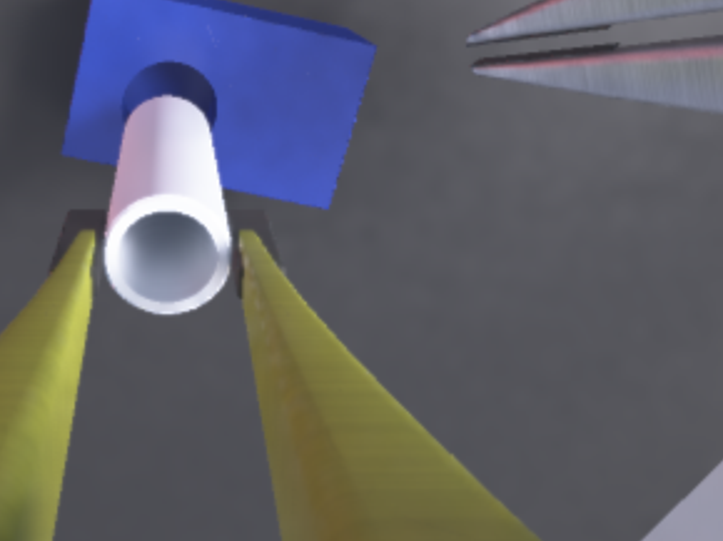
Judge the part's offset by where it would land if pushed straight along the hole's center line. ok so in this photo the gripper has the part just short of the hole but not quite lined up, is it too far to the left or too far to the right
too far to the left
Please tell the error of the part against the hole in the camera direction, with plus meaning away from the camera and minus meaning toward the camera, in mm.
+5 mm
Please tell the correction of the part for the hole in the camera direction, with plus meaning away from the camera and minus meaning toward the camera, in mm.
-5 mm
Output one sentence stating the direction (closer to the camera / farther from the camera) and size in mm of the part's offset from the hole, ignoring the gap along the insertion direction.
The part is 5 mm farther from the camera.
